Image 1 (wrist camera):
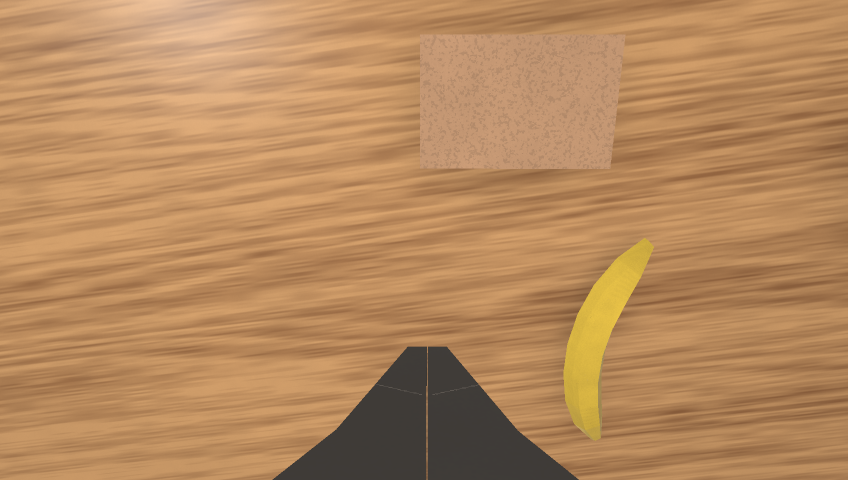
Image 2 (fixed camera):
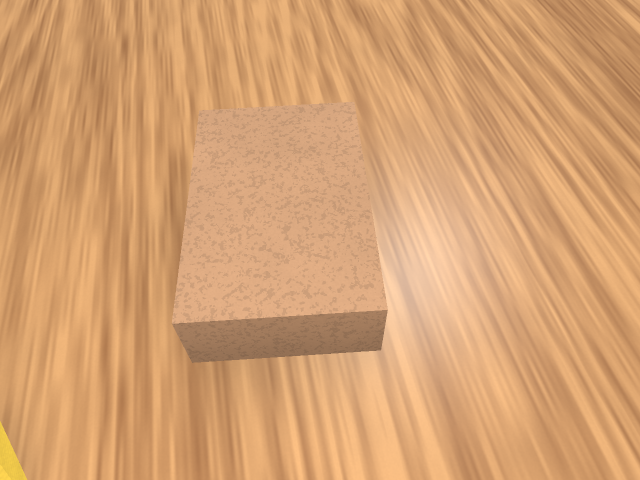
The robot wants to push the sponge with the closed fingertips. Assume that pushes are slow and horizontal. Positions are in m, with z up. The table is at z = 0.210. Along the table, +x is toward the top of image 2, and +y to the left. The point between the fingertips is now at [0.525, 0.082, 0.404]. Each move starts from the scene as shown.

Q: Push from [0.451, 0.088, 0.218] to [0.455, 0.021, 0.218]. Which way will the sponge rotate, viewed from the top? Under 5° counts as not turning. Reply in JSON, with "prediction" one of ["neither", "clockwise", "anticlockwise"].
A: {"prediction": "anticlockwise"}

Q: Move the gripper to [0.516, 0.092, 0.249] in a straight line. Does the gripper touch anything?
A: No

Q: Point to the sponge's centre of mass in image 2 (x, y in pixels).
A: [281, 219]

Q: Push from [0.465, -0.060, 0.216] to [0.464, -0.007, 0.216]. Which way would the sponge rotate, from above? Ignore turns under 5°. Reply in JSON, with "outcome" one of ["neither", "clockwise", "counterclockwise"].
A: {"outcome": "clockwise"}

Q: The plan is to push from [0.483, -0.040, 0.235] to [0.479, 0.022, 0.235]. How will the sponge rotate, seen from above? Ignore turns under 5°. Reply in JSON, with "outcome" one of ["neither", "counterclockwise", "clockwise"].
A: {"outcome": "neither"}

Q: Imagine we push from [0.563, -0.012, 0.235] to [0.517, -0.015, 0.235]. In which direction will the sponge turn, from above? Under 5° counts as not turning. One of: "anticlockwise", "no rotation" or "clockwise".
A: clockwise

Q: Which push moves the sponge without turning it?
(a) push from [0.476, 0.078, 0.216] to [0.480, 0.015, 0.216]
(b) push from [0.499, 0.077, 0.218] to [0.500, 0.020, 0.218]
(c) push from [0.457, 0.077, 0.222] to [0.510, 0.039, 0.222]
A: (a)

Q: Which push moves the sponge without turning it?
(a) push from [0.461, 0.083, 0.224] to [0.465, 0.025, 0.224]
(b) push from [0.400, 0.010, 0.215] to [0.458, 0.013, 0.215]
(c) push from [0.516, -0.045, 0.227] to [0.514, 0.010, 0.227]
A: (b)

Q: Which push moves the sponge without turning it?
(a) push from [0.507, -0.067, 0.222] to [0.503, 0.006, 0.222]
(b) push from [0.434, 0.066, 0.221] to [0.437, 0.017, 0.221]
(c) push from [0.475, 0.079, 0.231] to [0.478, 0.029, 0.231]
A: (c)
